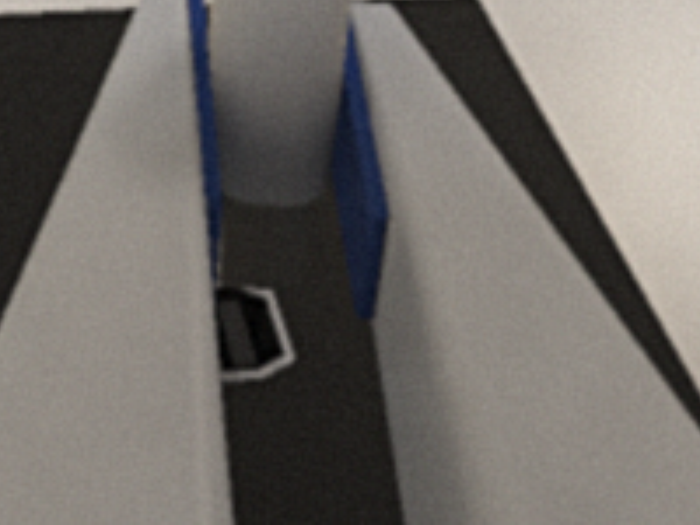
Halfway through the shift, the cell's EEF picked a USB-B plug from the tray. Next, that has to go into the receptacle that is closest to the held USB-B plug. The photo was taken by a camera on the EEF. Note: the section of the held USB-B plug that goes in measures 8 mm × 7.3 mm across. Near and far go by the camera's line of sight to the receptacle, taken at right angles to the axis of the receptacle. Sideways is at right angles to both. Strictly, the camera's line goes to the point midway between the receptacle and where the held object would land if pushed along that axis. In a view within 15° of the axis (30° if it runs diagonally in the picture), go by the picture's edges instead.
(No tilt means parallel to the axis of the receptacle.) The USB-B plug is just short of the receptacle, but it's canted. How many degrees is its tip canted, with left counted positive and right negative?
-5.2°

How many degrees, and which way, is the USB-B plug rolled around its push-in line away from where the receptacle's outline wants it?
12.1° clockwise.

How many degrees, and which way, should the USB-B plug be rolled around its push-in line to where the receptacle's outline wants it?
12.1° counterclockwise.
